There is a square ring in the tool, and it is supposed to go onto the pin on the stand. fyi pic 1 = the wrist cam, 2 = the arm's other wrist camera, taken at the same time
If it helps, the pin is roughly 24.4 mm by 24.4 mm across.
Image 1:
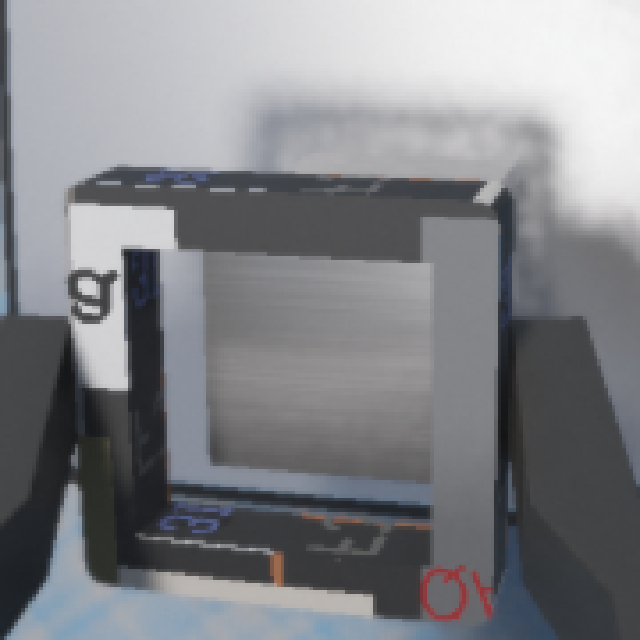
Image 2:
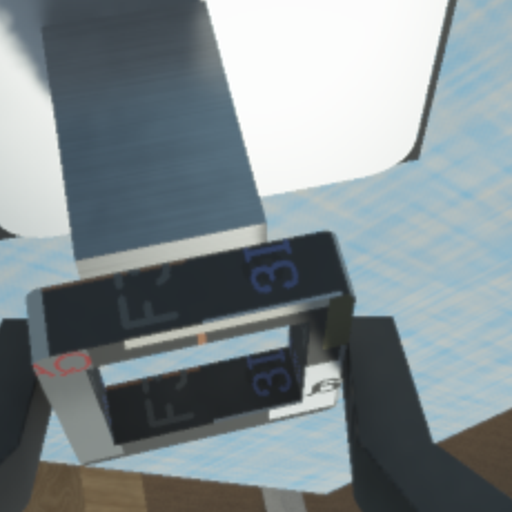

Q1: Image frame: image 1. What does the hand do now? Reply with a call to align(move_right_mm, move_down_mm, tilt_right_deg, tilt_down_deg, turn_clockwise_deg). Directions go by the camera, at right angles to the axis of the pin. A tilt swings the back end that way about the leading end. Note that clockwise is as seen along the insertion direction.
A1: align(0.7, -0.4, 0, 0, 0)
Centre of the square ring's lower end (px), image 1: x=304, y=377
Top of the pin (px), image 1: x=329, y=353
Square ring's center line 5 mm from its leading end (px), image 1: x=288, y=395
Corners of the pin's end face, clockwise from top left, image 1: x=201, y=218, x=460, y=231, x=458, y=485, x=209, y=464
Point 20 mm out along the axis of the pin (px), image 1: x=267, y=423
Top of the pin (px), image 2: x=178, y=286
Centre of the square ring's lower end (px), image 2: x=192, y=325
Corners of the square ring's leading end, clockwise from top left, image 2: x=22, y=289, x=336, y=226, x=320, y=353, x=73, y=407
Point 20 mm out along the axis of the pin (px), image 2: x=207, y=426
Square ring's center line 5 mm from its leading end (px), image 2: x=199, y=360
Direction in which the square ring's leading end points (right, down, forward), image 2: [-0.24, -0.81, 0.53]
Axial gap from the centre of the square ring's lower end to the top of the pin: 6.3 mm
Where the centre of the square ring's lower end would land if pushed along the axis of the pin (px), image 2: x=183, y=284
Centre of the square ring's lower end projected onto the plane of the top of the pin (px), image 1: x=322, y=357
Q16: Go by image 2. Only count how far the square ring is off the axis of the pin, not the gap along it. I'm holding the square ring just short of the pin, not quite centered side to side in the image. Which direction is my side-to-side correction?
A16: Leftward.
